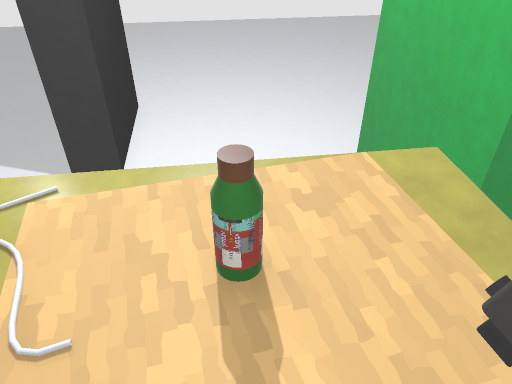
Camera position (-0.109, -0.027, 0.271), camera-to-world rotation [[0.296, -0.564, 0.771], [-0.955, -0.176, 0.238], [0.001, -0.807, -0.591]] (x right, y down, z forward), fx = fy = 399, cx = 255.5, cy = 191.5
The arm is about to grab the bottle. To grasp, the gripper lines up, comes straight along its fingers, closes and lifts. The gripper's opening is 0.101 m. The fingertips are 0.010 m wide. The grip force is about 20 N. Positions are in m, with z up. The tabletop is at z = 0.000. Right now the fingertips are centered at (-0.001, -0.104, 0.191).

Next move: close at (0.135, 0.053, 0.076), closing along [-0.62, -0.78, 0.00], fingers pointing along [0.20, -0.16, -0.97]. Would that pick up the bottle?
Yes
